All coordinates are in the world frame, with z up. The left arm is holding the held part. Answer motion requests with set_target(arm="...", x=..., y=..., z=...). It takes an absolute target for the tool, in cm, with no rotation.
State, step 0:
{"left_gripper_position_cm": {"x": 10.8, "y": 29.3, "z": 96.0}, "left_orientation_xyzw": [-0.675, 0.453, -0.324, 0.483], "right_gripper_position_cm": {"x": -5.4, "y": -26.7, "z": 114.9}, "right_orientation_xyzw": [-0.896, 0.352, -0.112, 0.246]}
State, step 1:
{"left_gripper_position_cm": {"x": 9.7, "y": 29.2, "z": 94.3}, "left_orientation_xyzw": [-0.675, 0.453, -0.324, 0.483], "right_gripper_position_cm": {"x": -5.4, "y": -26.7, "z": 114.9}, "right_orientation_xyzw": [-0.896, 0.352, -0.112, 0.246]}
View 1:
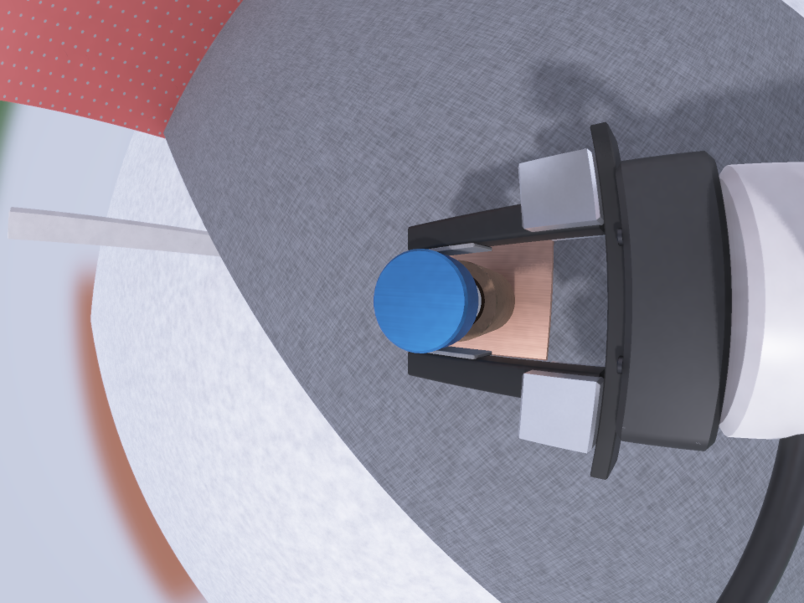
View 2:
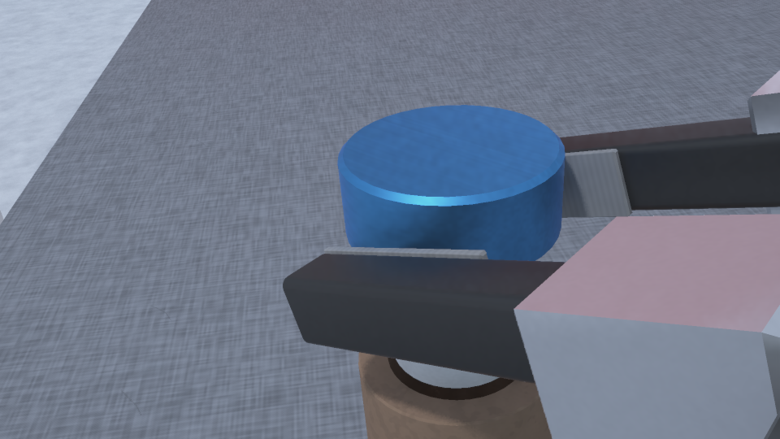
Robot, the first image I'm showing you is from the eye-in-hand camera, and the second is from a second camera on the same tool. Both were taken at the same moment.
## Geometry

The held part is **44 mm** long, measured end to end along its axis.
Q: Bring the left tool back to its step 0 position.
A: set_target(arm="left", x=10.8, y=29.3, z=96.0)
